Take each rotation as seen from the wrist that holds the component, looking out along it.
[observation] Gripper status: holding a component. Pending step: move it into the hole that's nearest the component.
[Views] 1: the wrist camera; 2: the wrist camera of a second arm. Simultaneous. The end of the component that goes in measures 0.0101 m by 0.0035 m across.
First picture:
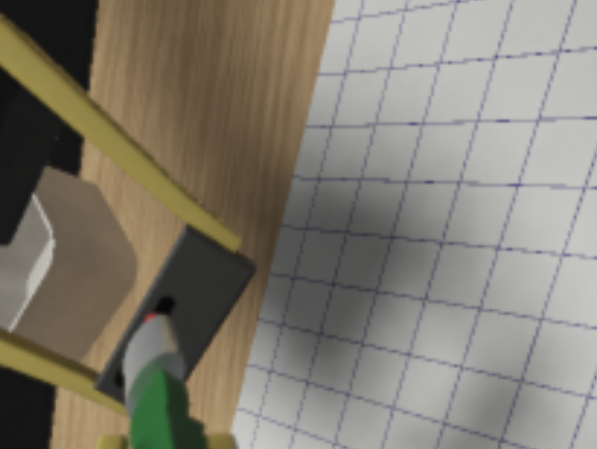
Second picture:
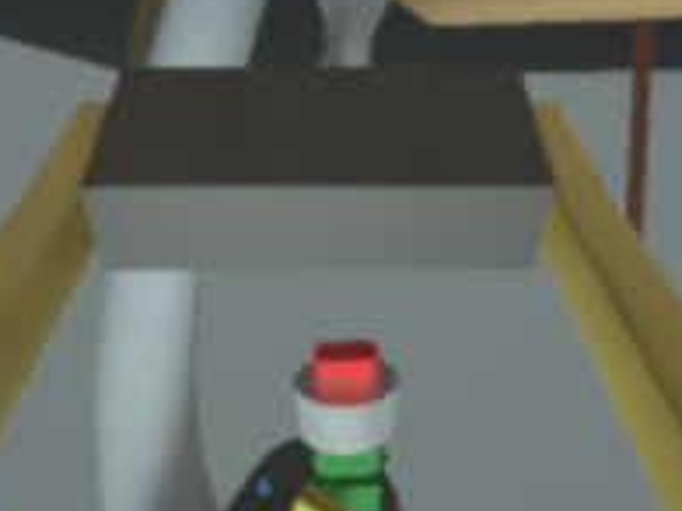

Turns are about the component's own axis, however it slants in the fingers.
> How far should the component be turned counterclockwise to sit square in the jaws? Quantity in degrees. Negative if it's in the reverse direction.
+32
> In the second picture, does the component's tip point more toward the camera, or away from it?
Toward
